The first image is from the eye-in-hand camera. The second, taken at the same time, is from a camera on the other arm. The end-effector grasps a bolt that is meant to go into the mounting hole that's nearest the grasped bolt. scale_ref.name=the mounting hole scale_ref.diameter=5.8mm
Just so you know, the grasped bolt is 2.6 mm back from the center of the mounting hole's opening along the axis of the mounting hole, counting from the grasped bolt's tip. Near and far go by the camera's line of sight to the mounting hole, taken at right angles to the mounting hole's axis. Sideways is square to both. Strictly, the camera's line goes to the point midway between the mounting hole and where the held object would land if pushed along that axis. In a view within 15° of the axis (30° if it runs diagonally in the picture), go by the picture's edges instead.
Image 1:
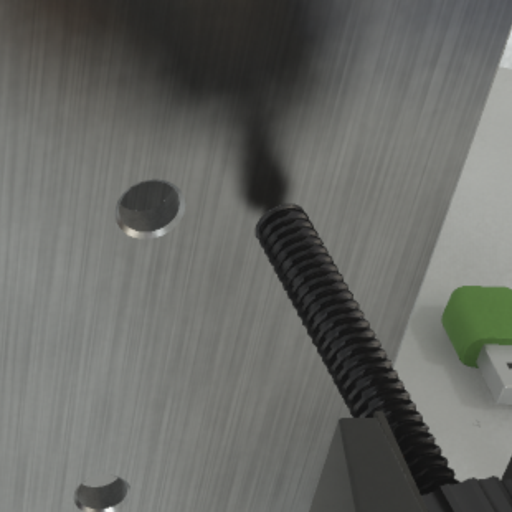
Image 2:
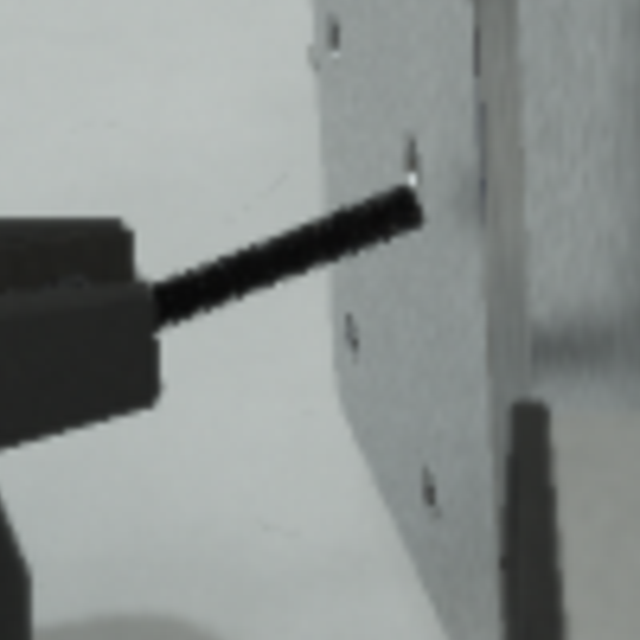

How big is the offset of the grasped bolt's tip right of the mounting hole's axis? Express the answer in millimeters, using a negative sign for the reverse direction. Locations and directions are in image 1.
10.6
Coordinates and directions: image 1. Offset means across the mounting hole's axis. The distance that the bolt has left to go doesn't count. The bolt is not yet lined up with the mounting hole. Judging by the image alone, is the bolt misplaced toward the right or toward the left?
Toward the right
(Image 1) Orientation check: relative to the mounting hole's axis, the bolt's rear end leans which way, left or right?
right
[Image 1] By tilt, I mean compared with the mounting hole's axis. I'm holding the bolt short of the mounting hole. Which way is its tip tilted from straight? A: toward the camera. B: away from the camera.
A
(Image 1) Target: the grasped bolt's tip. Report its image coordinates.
(279, 221)
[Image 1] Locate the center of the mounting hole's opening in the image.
(150, 209)
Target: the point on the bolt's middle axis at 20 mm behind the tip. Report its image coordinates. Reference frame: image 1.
(368, 384)
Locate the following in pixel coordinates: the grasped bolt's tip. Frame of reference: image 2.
(414, 205)
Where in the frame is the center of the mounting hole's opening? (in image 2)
(412, 161)
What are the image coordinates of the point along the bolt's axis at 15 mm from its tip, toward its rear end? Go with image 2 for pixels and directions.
(278, 259)
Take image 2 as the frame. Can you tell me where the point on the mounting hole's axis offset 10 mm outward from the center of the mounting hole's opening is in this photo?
(318, 173)
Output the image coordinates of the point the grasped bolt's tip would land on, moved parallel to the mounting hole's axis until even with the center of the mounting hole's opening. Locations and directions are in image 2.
(439, 201)
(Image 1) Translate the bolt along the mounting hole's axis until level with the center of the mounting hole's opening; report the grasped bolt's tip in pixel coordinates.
(272, 206)
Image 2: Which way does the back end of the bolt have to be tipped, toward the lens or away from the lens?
Away from the lens
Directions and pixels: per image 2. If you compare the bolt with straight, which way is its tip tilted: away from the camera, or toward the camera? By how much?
Away from the camera, 5.6 degrees
